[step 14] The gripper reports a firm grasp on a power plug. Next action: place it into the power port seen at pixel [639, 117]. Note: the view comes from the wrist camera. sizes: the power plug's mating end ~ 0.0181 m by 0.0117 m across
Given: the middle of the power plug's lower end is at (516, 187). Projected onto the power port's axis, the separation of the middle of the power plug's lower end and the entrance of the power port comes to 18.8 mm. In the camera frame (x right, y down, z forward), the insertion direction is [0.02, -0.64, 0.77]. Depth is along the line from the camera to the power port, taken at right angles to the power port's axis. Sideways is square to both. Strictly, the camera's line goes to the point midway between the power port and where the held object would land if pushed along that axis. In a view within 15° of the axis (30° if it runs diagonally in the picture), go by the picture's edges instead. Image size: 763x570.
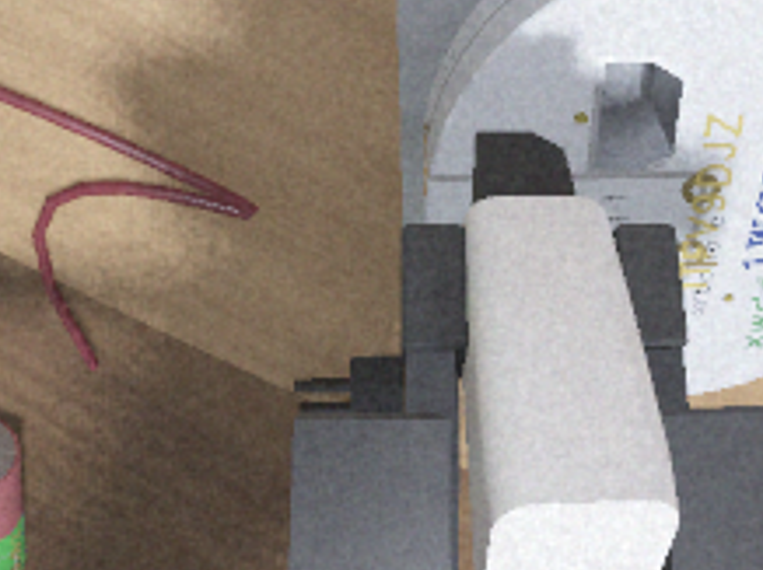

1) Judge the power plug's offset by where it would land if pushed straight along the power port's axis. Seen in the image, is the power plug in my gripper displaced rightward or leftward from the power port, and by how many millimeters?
Leftward, 19.6 mm
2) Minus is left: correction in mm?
19.6 mm
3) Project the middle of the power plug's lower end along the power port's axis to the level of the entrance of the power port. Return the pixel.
(502, 114)
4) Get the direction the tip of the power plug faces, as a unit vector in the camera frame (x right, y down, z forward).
[0.02, -0.64, 0.77]
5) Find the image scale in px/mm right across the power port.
6.5
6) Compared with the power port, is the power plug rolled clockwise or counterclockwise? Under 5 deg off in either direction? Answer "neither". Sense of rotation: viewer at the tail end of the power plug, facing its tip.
neither
